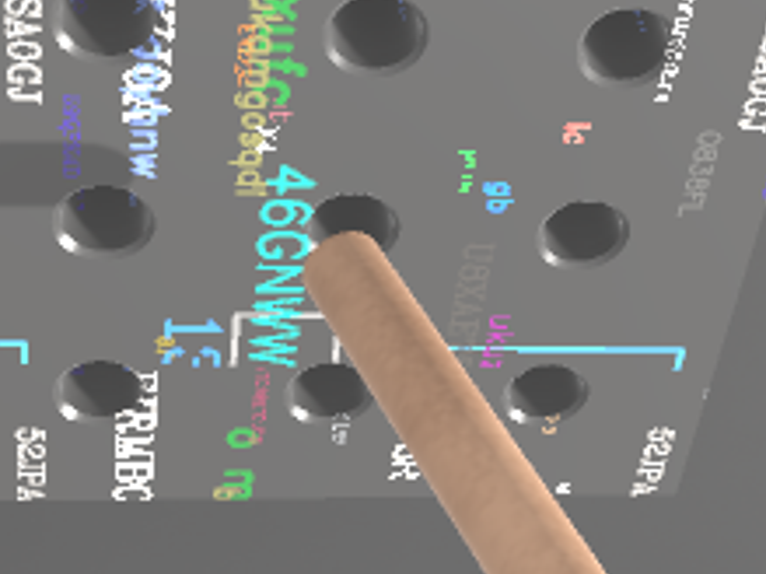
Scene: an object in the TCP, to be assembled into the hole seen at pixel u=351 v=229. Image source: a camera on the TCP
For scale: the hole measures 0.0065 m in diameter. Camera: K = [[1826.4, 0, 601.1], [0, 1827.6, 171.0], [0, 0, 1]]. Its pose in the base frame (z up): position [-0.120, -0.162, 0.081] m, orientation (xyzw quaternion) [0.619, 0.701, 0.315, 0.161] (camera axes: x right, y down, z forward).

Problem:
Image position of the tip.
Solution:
(341, 265)

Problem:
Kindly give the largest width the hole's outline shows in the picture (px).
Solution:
85 px

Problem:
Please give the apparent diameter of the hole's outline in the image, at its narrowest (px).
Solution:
62 px

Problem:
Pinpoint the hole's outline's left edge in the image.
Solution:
(308, 233)

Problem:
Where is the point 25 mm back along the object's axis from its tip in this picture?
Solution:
(498, 503)

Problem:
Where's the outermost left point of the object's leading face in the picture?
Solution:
(302, 278)

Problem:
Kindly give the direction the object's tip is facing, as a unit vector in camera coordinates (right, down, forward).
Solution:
[-0.48, -0.54, 0.69]

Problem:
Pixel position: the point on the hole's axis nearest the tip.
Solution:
(361, 334)

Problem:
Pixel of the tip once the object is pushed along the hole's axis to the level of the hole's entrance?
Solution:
(332, 161)

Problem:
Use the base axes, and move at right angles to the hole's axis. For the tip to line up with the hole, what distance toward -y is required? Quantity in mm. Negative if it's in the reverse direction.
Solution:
-2.1

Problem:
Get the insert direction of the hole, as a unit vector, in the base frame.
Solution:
[0.00, 0.00, -1.00]

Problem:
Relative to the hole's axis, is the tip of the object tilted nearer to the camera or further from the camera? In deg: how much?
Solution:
Further, 3°

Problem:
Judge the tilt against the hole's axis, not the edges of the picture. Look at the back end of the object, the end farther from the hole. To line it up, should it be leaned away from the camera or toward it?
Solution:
Away

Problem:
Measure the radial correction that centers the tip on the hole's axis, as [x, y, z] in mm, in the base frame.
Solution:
[6.7, 2.1, 0.0]

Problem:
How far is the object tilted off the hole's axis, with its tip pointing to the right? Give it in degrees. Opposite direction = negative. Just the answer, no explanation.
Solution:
-19

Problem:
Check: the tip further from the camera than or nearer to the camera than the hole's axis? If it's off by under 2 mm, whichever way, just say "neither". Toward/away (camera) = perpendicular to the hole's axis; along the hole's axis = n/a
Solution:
Nearer

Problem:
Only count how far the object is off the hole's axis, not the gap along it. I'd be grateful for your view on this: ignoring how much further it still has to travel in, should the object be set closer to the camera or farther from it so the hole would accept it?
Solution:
farther

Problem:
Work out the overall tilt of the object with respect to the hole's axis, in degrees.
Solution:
19°
